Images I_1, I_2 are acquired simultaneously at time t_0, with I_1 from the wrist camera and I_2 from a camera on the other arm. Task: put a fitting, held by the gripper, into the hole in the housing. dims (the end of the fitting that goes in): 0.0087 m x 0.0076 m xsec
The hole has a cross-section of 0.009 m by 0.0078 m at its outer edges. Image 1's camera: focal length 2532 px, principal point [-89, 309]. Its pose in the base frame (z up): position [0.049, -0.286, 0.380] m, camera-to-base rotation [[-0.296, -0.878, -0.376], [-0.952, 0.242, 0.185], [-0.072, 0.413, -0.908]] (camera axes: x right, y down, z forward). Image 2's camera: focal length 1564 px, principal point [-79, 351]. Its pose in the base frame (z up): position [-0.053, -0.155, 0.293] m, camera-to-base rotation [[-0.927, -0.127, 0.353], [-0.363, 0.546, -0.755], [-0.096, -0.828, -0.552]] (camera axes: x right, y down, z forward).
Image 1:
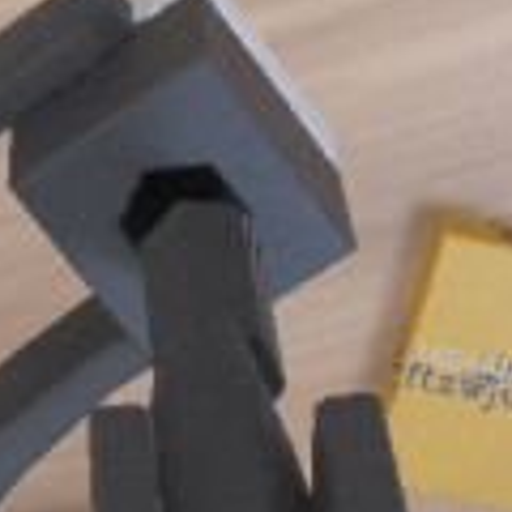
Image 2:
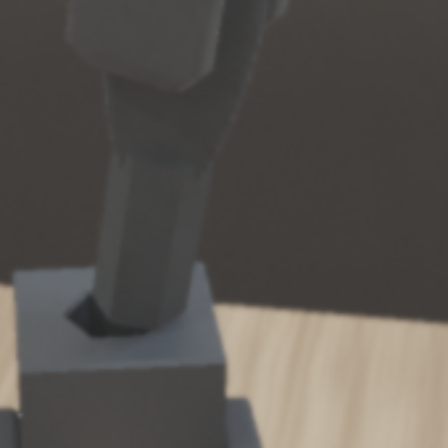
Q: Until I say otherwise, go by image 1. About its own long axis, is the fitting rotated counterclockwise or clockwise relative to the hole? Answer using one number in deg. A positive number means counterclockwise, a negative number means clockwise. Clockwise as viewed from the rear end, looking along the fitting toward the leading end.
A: -13

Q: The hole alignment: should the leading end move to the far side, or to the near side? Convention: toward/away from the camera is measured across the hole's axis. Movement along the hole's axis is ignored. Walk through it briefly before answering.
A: Image 1: leading end at [201, 246], hole at [183, 219]
Image 2: leading end at [138, 305], hole at [114, 312]
Let g be the gap along the axis, d the offset away from image 1's camera, and s the offset to the right in image 1
s ≈ 1.1 mm
In image 1 it looks 2.0 mm out along the axis: 0.4 g + 0.92 d - 0.01 s = 2.0
In image 2 it looks 0.6 mm out along the axis: 0.84 g - 0.23 d + 0.49 s = 0.6
Solving: g = 0.6 mm, d = 1.9 mm
Final answer: Near side

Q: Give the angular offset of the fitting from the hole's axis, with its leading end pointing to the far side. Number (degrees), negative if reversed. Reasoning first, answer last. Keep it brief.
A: Leading end at [201, 246]
20 mm back along its center line: [224, 411]
If it were straight, that would be at [215, 376]
The difference has a component of 36.8 px to the far side
At about 13.98 px/mm, that's 36.8 / 13.98 = 2.6 mm
Its rear end leans asin(2.6 / 20) = 7° that way, so its leading end points to the near side
Final answer: -7

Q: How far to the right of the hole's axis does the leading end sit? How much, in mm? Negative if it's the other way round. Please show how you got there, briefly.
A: Leading end at [201, 246], hole at [183, 219]
Gap along the axis ≈ 0.7 mm
Pushed straight in, it lands at [200, 242]
Its miss has a component of 15.1 px right
Scale that way ≈ 14.3 px/mm
Offset = 15.1 / 14.3 = 1.1 mm
Final answer: 1.1
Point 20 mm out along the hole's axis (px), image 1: [195, 346]
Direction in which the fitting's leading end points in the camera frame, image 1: [0.02, -0.54, 0.84]
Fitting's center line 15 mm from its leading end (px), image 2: [161, 163]
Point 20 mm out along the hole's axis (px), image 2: [114, 114]
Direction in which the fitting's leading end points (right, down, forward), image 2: [-0.05, 0.80, 0.60]
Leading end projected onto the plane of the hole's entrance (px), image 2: [138, 311]

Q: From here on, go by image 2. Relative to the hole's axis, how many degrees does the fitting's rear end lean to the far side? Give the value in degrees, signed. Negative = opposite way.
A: -2

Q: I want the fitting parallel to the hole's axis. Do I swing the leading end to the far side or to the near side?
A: Near side
